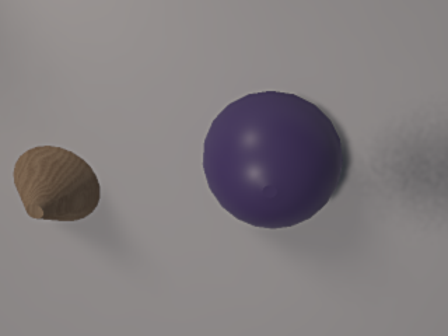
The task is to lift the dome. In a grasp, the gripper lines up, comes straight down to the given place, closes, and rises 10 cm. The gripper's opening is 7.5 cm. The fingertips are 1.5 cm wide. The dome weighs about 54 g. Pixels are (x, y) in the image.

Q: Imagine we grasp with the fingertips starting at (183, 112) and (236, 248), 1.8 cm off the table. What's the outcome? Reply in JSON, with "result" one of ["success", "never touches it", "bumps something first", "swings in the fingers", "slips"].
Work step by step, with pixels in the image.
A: Way in: clear.
The fingers overlap it by 0.9 cm from their tips.
They meet a corner or a slope.
That's too steep for friction to hold.
Answer: {"result": "slips"}
